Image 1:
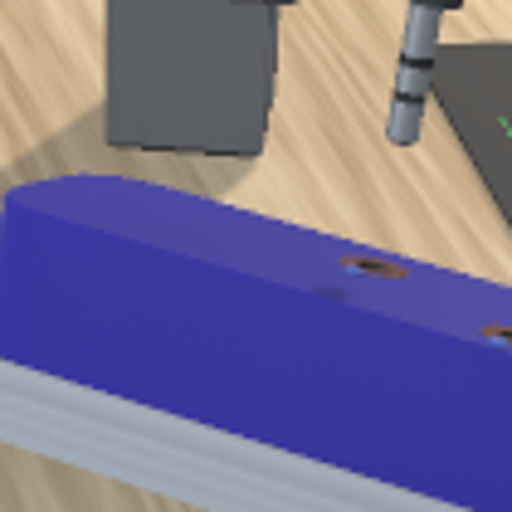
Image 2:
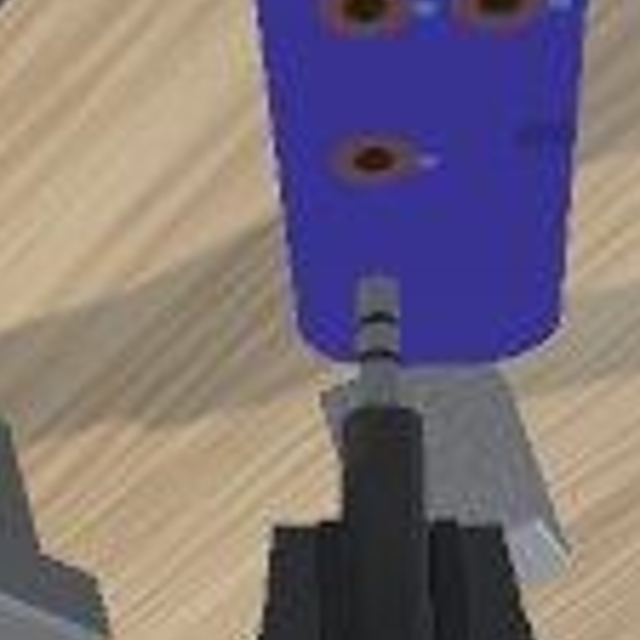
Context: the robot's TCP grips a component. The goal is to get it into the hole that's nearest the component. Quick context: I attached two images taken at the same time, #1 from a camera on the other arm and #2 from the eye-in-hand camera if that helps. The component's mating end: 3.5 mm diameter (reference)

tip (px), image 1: [400, 143]
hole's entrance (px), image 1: [373, 267]
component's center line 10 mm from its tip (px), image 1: [419, 41]
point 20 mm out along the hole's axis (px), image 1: [410, 69]
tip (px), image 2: [377, 280]
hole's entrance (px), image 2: [374, 159]
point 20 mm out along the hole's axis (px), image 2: [378, 356]
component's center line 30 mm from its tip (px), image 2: [386, 598]
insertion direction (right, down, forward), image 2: [0.00, -0.92, 0.40]
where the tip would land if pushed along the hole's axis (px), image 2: [374, 156]
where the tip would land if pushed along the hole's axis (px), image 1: [377, 268]
